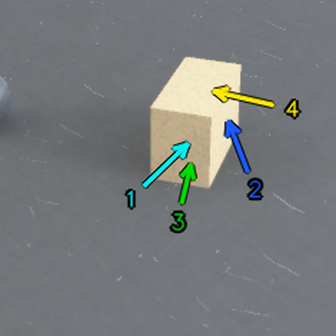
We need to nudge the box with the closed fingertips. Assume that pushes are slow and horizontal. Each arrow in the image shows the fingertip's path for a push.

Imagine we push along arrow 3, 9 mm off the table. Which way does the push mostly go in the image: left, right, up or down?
up

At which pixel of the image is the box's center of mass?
[196, 120]

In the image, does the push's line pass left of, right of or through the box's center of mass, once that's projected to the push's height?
Through it

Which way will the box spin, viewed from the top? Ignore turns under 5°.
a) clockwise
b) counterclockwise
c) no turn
c
